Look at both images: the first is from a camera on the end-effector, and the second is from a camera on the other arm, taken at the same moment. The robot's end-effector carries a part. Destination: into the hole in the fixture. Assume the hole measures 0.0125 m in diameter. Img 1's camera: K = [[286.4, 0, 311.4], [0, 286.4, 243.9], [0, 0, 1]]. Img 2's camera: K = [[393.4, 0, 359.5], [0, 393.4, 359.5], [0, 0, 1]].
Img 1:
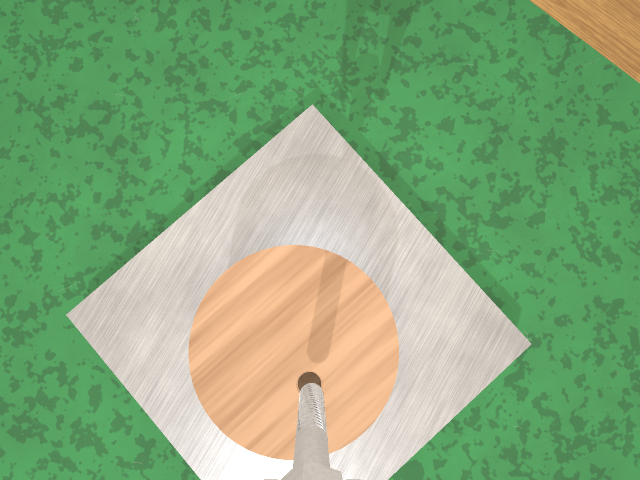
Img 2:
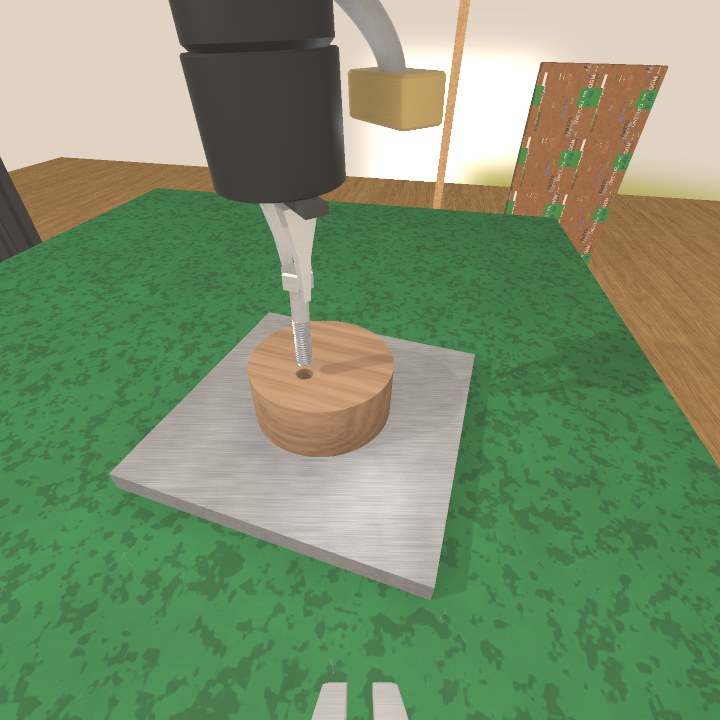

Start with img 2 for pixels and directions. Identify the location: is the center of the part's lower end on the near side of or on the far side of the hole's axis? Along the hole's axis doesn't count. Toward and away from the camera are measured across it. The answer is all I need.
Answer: near side
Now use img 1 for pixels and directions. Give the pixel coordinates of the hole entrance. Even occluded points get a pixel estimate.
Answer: (309, 384)
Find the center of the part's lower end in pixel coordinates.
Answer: (311, 394)
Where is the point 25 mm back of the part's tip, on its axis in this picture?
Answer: (311, 423)
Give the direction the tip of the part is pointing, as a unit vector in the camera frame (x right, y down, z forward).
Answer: [0.00, 0.06, 1.00]
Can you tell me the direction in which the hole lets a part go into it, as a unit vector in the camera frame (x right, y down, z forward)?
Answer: [0.00, 0.06, 1.00]
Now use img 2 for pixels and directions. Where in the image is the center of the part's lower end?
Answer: (304, 361)
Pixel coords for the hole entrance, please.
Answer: (305, 373)
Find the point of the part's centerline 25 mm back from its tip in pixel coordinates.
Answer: (302, 333)
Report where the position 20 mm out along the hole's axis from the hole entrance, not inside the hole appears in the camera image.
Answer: (303, 351)
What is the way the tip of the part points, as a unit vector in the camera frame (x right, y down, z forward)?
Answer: [-0.02, 0.78, 0.62]
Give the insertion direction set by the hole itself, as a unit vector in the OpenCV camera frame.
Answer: [-0.02, 0.78, 0.62]
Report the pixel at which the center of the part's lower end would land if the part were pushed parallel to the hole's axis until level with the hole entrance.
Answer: (305, 374)
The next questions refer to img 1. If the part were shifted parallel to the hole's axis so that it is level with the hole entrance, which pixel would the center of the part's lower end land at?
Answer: (311, 384)
